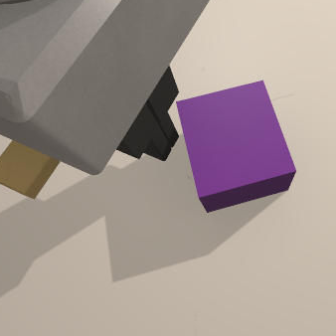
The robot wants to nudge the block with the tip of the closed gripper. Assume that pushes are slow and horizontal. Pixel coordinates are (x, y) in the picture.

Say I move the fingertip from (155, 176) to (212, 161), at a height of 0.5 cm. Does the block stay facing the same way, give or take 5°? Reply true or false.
true
